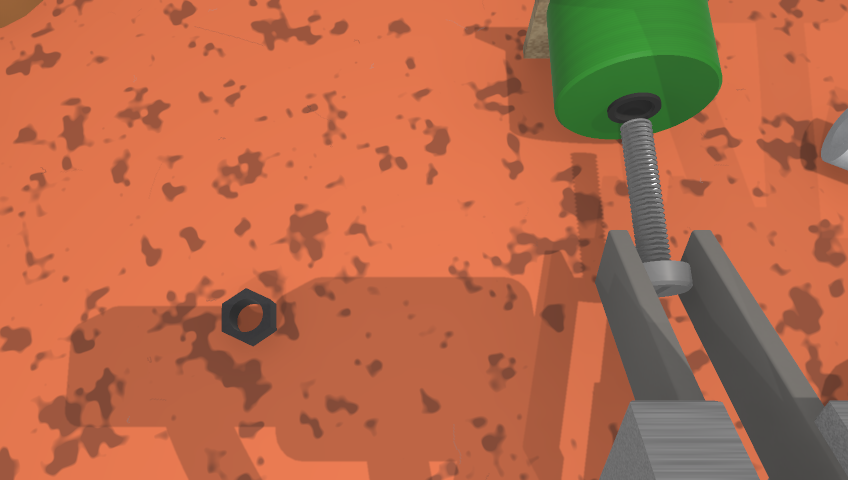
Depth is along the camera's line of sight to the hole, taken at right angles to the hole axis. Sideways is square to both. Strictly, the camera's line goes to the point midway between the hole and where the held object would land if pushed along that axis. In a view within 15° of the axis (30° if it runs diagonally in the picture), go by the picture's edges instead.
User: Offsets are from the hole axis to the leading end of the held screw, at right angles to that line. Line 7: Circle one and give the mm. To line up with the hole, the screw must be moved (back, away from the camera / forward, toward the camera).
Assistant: Back, away from the camera, 1.5 mm
